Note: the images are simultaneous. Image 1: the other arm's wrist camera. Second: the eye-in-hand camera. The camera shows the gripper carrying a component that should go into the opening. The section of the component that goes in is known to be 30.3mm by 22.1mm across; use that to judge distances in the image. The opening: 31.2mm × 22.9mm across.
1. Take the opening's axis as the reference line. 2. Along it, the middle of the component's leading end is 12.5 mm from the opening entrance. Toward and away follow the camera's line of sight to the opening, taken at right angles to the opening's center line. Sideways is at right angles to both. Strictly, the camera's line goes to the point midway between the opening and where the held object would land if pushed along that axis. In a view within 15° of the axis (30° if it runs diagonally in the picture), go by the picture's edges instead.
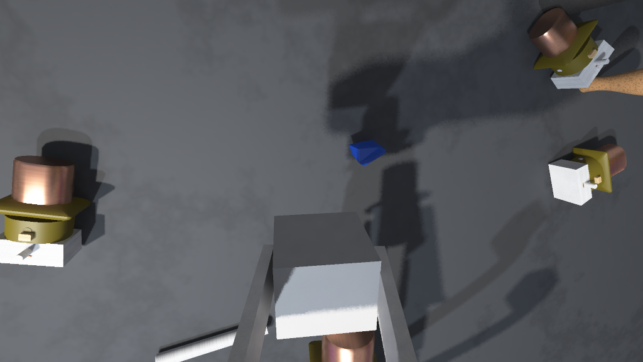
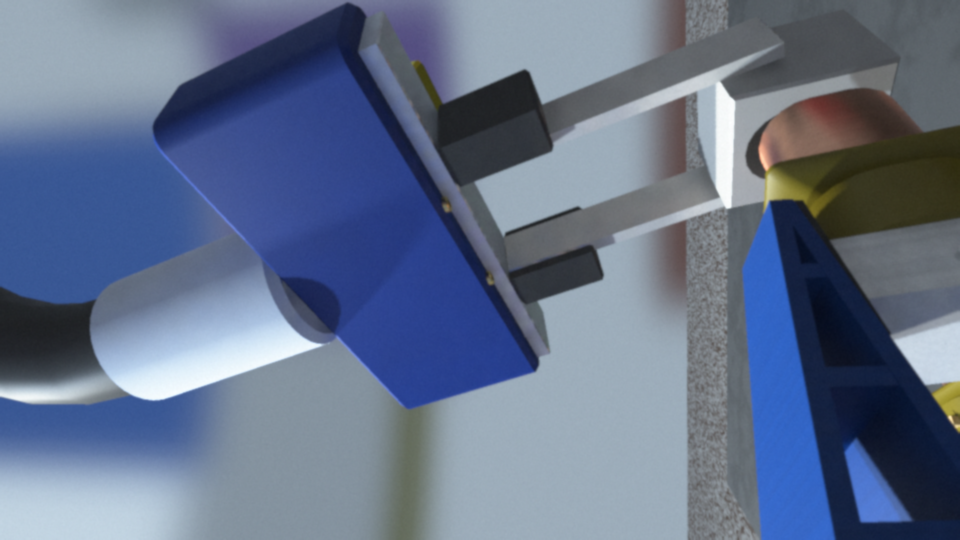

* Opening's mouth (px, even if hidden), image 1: [321, 300]
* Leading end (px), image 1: [347, 323]
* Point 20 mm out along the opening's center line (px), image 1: [321, 336]
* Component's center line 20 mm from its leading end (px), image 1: [346, 359]
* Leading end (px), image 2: [824, 131]
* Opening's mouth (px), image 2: [805, 142]
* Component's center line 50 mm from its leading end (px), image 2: [926, 281]
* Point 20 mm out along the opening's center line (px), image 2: [838, 185]
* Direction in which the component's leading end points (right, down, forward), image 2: [0.04, -0.71, 0.70]
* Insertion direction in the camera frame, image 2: [-0.01, -0.70, 0.72]
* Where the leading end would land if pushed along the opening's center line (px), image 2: [803, 106]
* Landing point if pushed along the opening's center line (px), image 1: [348, 301]
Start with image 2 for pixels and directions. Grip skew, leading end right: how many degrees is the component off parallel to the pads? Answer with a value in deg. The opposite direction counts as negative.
3
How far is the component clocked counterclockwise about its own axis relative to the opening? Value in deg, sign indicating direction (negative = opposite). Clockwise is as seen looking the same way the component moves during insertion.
2
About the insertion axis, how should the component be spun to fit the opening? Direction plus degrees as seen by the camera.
CW 2°
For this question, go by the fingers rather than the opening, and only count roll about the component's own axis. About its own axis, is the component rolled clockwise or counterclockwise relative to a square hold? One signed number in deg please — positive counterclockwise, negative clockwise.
15
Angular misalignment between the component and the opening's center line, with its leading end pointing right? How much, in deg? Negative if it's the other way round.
3
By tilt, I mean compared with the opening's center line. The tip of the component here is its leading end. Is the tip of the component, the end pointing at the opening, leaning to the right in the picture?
Yes
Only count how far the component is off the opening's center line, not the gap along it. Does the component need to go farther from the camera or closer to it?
Farther from the camera, by 10.7 mm.
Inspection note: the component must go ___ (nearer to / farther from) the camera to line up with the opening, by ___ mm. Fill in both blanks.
Farther from, 10.7 mm
